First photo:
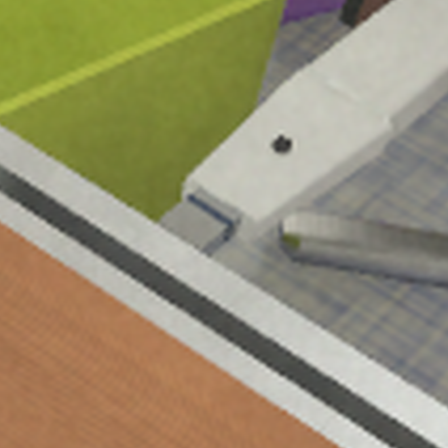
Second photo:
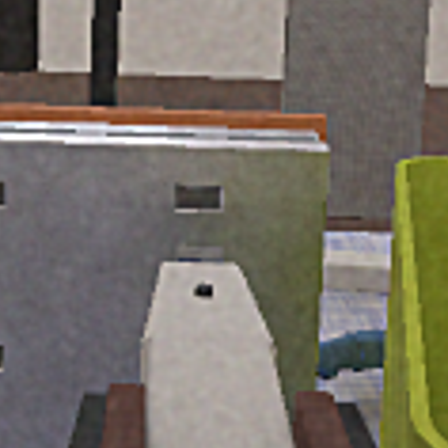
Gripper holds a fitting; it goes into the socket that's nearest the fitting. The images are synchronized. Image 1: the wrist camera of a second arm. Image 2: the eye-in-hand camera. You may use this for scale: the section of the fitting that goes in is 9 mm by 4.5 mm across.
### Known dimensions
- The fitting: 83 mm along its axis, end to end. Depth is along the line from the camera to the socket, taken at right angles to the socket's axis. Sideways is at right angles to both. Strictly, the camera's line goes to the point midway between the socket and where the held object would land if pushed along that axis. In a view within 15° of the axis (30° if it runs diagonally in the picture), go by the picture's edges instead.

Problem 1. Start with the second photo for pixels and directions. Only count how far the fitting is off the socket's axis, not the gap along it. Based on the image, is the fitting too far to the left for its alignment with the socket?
Yes

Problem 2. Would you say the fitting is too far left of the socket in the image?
Yes

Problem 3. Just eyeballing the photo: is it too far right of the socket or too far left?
It's too far left.

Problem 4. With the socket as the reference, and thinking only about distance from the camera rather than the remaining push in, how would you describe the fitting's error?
Further from the camera than the target

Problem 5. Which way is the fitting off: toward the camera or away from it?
Away from the camera, 6.9 mm.

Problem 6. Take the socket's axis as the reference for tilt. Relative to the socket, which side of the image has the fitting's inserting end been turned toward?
Right
